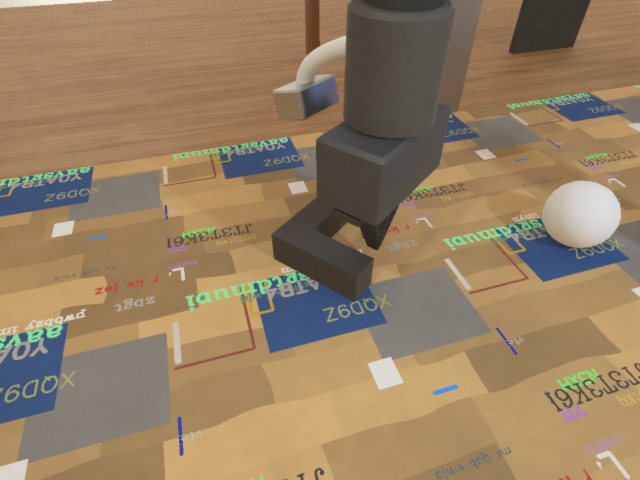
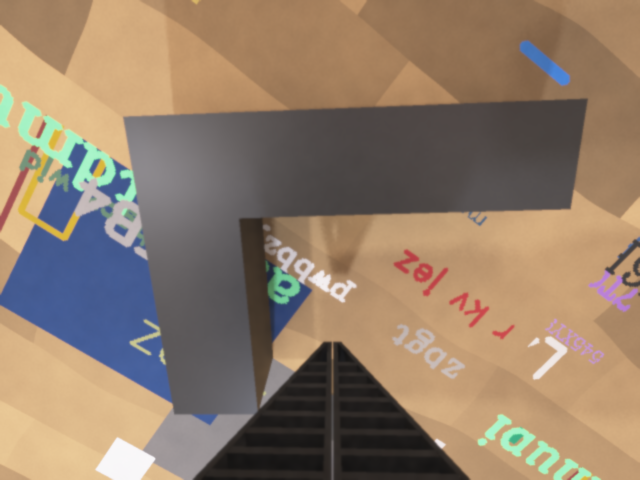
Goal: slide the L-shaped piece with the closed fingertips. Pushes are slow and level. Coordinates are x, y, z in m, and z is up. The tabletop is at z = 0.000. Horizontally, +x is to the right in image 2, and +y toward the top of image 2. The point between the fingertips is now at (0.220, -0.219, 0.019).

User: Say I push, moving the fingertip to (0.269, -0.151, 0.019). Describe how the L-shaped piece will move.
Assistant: It slides, and turns counterclockwise by about 15° (seen from above).
